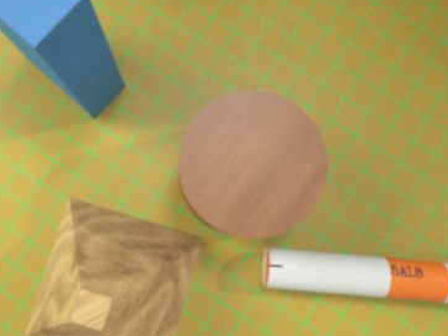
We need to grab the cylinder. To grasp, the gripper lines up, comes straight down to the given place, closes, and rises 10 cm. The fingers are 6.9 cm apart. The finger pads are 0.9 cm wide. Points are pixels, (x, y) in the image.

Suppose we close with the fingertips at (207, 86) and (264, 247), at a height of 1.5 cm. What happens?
It's held firmly, and lifts cleanly.
